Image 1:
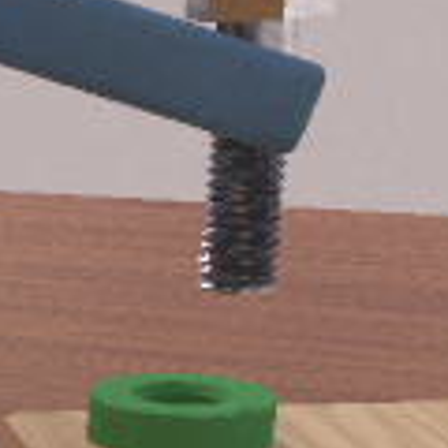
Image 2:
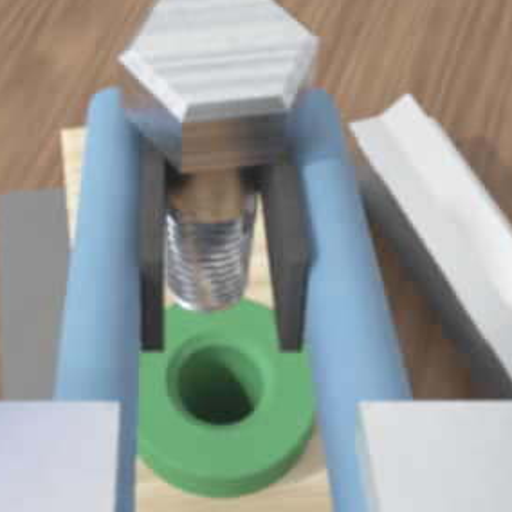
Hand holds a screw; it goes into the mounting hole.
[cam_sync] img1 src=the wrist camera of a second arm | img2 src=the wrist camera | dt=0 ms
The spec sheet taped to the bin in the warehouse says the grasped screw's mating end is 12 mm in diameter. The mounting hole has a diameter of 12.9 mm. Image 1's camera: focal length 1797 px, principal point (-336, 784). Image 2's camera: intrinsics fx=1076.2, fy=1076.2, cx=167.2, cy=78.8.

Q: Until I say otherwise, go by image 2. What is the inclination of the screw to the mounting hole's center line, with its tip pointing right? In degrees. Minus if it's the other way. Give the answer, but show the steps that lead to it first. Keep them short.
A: Tip at (206, 277)
30 mm back along its center line: (213, 149)
If it were straight, that would be at (213, 141)
The difference has a component of 1.3 px right
At about 8.44 px/mm, that's 1.3 / 8.44 = 0.2 mm
Its top leans asin(0.2 / 30) = 0° that way
So: 0

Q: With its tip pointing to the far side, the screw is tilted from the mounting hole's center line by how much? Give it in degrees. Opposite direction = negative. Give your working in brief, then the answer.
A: Tip at (206, 277)
30 mm back along its center line: (213, 149)
If it were straight, that would be at (213, 141)
The difference has a component of 7.9 px to the near side
At about 6.54 px/mm, that's 7.9 / 6.54 = 1.2 mm
Its top leans asin(1.2 / 30) = 2° that way, so its tip points to the far side
So: 2

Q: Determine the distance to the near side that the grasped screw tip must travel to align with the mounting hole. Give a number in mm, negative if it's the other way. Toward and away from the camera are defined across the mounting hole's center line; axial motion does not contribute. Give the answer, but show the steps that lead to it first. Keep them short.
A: Image 2: tip at (206, 277), mounting hole at (220, 379)
Image 1: tip at (237, 287), mounting hole at (182, 393)
Let g be the gap along the axis, d the offset away from image 2's camera, and s the offset to the right in image 2
s ≈ -2.8 mm
In image 2 it looks 13.4 mm out along the axis: 0.46 g + 0.89 d + 0.02 s = 13.4
In image 1 it looks 16.6 mm out along the axis: 0.97 g + 0.02 d - 0.23 s = 16.6
Solving: g = 16.3 mm, d = 6.7 mm
So: 6.7
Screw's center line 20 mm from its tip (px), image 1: (247, 153)
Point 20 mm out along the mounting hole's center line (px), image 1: (196, 265)
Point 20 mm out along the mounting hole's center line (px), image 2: (225, 307)
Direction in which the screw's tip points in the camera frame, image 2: [0.00, 0.65, 0.76]
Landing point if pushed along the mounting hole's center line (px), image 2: (203, 335)
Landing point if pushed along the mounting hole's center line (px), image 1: (225, 390)
